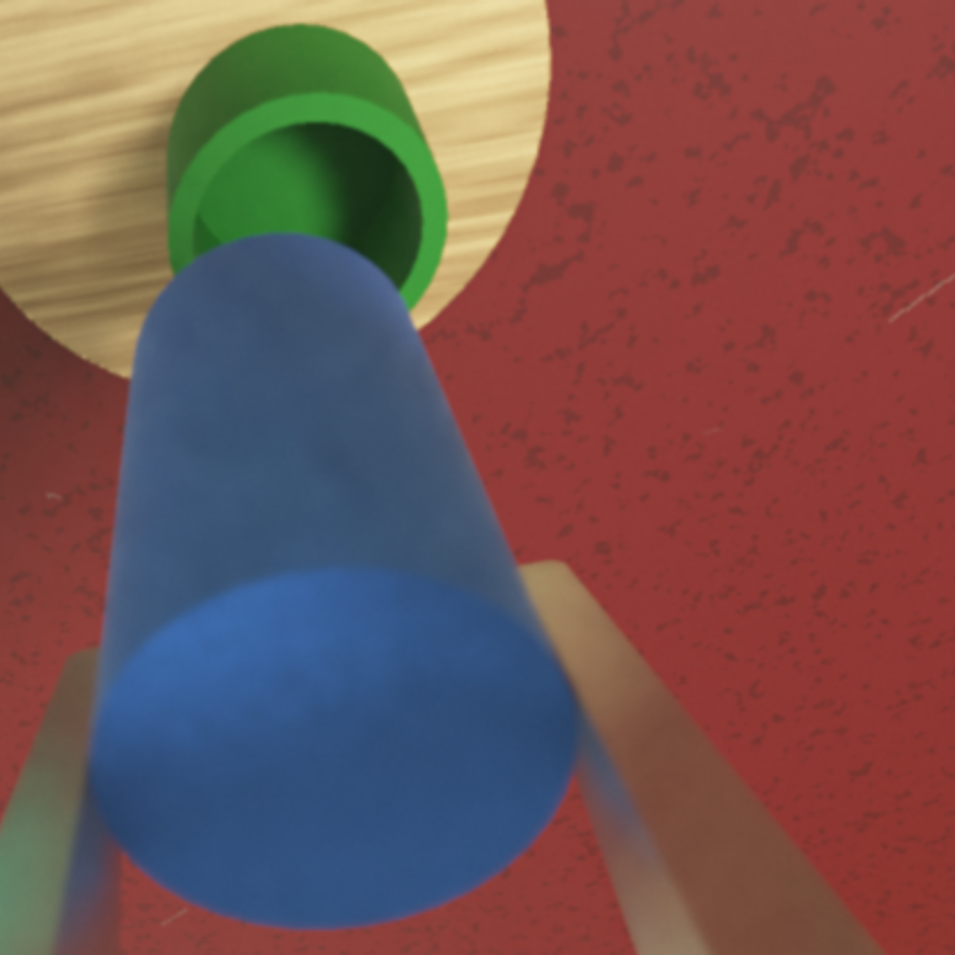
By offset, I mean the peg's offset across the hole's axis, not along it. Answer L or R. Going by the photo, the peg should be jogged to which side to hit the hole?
R
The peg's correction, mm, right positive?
6.6 mm
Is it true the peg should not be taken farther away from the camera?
No
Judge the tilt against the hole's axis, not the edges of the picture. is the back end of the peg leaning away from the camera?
no
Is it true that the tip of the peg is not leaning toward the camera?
Yes
